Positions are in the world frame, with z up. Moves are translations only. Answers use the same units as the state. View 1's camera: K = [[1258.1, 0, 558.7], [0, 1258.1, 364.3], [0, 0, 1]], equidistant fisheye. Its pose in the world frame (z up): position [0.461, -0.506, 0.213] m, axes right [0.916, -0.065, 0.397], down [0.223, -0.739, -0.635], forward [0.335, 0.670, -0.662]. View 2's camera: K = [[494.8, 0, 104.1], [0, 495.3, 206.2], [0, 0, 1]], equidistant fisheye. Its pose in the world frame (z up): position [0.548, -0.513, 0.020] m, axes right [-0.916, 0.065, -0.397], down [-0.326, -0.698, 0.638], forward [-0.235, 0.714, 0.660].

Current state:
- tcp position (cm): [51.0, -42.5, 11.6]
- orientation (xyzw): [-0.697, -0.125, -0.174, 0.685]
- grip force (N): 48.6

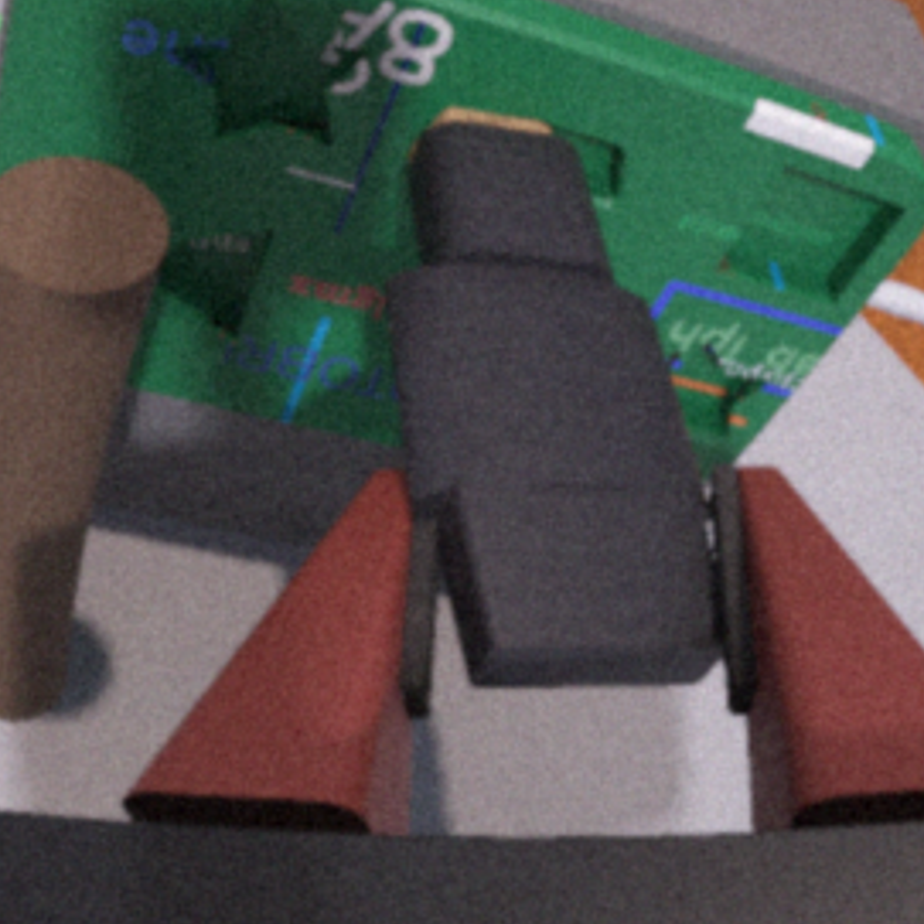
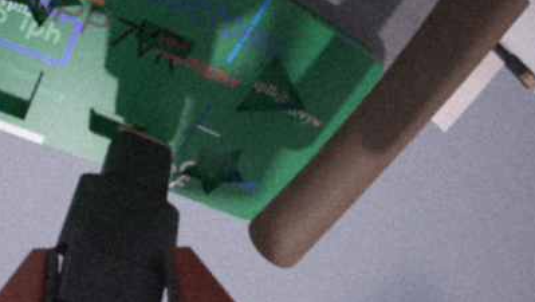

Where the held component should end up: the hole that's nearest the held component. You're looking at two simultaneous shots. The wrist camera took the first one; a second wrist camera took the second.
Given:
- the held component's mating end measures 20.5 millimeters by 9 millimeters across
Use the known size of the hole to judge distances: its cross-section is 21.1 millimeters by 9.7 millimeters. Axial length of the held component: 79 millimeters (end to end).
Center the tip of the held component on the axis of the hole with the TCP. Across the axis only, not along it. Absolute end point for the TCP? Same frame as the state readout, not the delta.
[52.1, -42.5, 11.5]

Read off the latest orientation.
[-0.697, -0.125, -0.174, 0.685]

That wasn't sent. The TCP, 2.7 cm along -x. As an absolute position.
[48.3, -42.5, 11.6]
